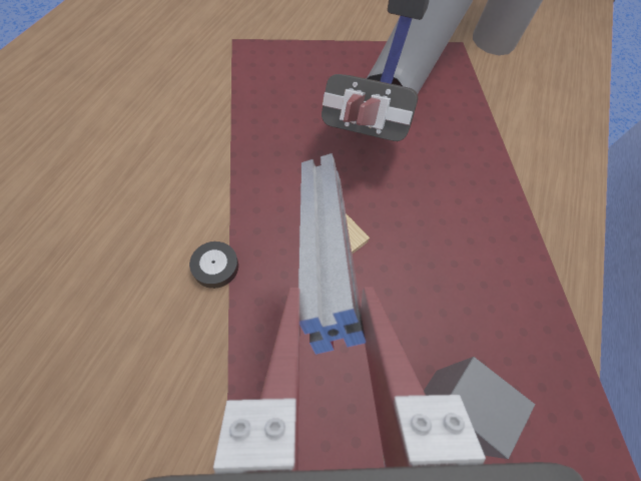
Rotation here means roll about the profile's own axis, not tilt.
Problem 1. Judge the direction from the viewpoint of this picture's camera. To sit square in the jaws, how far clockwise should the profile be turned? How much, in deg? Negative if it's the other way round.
19
